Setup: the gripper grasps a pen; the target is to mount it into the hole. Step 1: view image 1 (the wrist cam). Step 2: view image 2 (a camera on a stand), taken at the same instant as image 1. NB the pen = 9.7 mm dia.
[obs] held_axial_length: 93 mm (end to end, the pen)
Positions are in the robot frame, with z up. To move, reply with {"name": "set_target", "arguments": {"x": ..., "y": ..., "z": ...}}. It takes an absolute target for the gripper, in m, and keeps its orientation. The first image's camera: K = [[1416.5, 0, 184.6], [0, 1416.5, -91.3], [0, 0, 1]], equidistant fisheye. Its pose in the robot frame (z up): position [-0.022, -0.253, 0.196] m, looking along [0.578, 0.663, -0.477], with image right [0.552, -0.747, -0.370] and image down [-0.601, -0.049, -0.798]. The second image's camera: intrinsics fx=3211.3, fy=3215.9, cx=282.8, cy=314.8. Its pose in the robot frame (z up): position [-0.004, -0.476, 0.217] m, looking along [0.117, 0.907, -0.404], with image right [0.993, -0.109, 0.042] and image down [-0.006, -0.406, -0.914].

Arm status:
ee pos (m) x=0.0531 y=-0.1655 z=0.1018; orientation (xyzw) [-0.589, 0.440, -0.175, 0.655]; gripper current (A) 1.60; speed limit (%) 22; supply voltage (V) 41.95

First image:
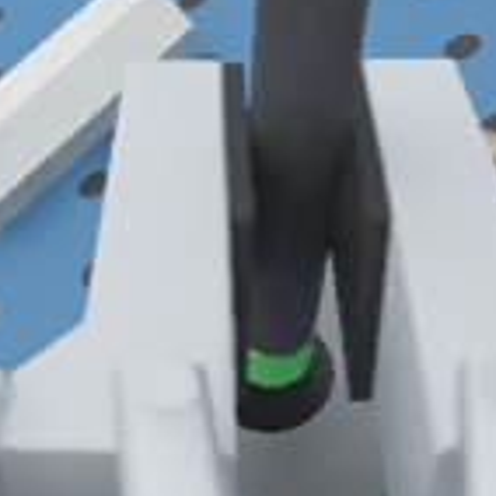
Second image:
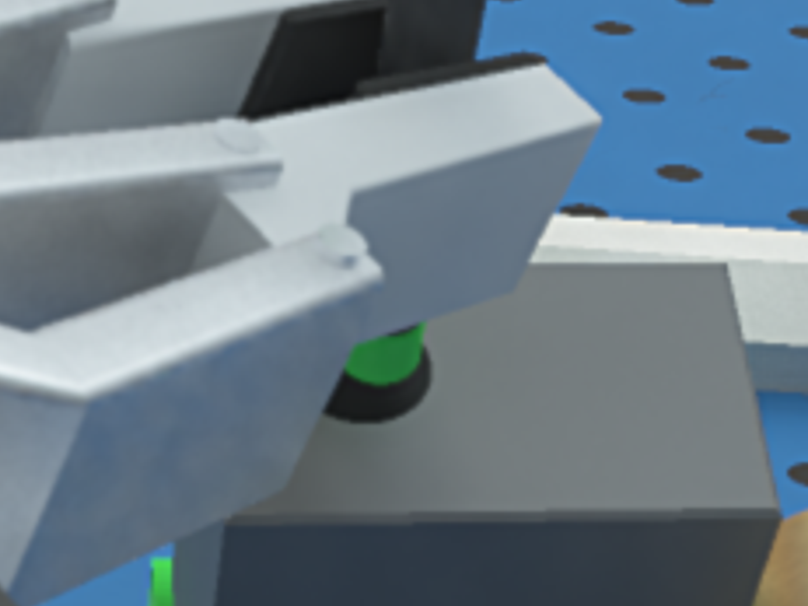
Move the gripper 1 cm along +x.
{"name": "set_target", "arguments": {"x": 0.0631, "y": -0.1655, "z": 0.1018}}

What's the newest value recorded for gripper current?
1.60 A
